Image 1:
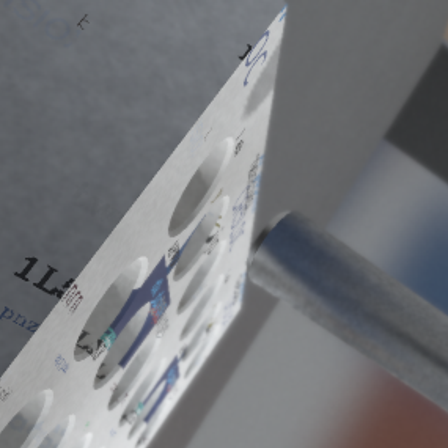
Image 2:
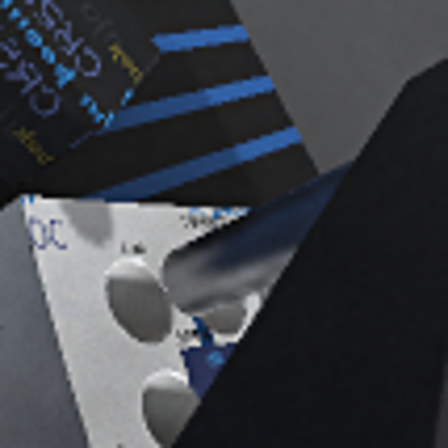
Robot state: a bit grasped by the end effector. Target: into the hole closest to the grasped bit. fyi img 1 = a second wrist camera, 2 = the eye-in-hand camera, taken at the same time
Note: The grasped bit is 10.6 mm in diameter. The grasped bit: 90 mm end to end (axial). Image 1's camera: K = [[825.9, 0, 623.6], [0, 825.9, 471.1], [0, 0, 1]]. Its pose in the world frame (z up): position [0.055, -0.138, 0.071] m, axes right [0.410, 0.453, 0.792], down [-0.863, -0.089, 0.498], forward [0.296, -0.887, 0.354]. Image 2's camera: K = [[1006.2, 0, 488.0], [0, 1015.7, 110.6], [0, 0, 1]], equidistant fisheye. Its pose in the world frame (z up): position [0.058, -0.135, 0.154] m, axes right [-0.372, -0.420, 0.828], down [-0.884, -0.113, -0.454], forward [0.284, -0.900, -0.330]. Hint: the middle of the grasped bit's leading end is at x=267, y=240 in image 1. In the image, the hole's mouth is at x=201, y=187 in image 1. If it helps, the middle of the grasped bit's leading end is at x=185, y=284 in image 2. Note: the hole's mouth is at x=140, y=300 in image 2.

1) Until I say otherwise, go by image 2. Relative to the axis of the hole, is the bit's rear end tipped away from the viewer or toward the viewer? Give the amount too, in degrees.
8° toward
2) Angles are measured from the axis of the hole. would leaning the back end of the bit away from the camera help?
yes
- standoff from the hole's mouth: 9.0 mm
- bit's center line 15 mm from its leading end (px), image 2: x=250, y=253
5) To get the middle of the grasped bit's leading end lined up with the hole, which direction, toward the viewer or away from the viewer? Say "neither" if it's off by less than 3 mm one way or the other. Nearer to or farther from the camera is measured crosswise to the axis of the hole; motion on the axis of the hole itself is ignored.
neither
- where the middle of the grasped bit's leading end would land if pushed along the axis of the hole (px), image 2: x=146, y=305
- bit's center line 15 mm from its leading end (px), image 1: x=370, y=311
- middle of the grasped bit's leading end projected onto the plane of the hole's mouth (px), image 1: x=197, y=196
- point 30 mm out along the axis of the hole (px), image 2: x=282, y=221
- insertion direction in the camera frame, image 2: [-0.83, 0.45, 0.33]
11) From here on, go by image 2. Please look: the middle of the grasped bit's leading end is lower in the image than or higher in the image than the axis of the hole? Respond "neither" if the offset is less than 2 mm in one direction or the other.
neither
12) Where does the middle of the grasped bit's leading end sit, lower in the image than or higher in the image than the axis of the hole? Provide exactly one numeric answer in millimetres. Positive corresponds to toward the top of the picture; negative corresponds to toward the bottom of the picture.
-1.1
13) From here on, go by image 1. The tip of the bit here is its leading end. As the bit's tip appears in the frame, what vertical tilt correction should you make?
Tip tilted down
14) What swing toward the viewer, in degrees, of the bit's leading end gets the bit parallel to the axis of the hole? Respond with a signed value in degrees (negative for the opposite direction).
8
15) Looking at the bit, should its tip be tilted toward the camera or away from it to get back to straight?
toward
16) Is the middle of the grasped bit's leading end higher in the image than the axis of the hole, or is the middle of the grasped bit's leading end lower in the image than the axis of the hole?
lower
